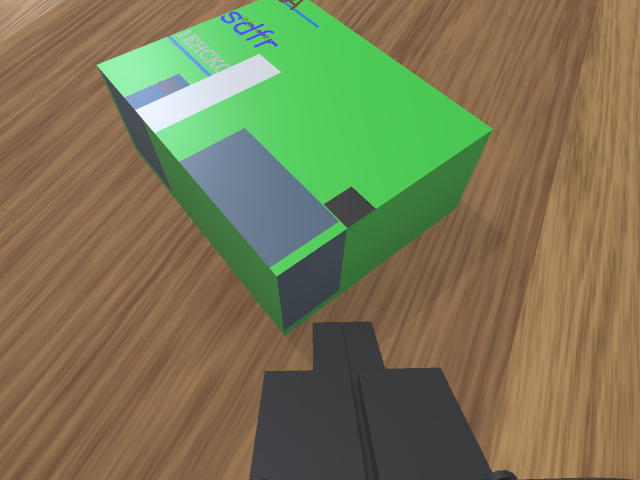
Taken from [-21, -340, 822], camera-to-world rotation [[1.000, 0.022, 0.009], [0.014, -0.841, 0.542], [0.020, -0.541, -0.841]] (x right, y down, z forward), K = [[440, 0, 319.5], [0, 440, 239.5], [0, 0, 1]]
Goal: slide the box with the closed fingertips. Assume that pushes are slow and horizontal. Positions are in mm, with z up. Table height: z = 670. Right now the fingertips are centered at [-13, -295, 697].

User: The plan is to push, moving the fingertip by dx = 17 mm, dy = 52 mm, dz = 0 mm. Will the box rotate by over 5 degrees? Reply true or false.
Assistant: true

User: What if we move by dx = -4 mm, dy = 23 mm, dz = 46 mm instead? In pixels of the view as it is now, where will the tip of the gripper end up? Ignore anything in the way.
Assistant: [336, 178]

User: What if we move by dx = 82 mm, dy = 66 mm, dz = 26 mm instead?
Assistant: [591, 124]

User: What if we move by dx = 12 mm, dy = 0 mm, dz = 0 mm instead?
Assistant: [381, 341]
